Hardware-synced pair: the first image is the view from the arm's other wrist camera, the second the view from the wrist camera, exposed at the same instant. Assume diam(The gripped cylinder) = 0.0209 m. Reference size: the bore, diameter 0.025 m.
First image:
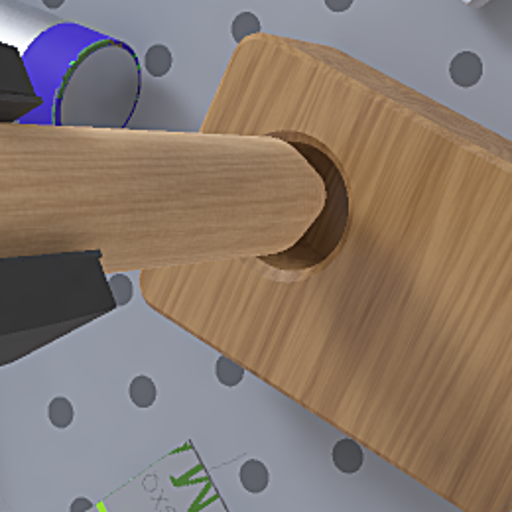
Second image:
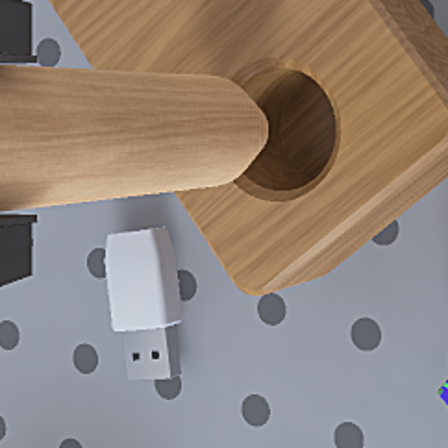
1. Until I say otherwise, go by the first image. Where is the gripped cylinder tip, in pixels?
(299, 194)
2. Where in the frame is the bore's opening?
(285, 206)
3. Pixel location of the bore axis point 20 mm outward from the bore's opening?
(225, 209)
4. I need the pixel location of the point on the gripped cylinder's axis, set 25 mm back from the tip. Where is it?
(223, 196)
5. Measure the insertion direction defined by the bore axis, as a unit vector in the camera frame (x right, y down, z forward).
[0.34, 0.00, 0.94]
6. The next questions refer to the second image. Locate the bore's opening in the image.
(275, 129)
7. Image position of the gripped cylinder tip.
(244, 129)
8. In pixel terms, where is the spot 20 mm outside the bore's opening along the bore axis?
(222, 131)
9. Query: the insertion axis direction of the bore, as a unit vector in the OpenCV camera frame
[0.34, 0.00, 0.94]
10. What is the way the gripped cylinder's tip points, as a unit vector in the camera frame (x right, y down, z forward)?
[0.34, 0.00, 0.94]
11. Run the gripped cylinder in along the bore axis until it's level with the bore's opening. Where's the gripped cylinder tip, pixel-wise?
(251, 129)
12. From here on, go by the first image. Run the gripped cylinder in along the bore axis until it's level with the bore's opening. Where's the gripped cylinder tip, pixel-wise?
(307, 194)
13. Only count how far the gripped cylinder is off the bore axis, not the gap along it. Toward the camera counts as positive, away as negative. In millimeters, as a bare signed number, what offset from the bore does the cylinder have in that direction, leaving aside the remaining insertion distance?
4.9
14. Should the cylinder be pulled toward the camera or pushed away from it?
pushed
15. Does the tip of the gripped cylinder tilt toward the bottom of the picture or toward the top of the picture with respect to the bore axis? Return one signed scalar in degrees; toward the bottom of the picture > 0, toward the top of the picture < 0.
0
